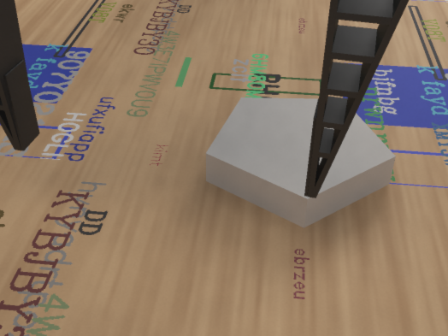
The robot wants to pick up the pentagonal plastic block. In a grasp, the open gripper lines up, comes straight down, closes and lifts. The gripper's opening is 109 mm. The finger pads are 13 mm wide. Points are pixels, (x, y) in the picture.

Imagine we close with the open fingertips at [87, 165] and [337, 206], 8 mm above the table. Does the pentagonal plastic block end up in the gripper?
No.
